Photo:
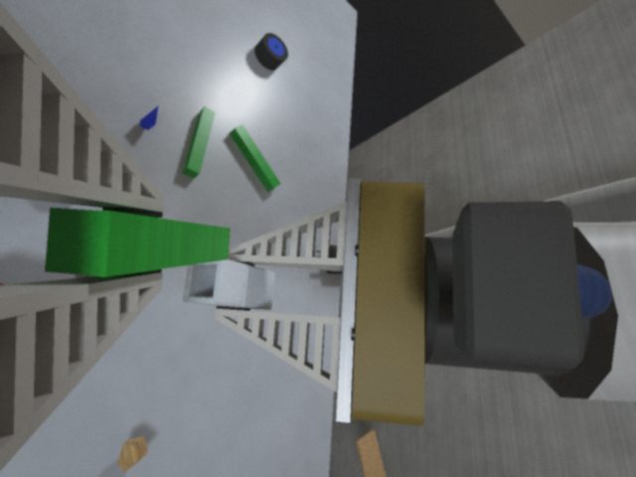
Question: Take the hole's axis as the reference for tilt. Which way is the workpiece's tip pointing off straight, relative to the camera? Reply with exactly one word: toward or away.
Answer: away
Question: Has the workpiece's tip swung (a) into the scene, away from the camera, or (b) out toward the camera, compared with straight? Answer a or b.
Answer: a
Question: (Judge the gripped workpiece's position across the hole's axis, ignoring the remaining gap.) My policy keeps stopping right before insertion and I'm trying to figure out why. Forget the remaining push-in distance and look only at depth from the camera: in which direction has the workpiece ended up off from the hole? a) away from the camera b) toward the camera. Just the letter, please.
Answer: b
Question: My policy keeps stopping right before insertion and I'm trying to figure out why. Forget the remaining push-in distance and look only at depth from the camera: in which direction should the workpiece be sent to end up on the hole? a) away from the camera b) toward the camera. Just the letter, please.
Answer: a
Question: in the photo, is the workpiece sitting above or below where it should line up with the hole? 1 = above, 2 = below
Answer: 1
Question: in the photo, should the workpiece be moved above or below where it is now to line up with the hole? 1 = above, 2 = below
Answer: 2
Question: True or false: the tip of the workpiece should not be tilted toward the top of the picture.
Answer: True
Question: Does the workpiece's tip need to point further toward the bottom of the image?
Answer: Yes
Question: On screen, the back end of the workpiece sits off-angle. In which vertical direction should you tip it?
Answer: Up
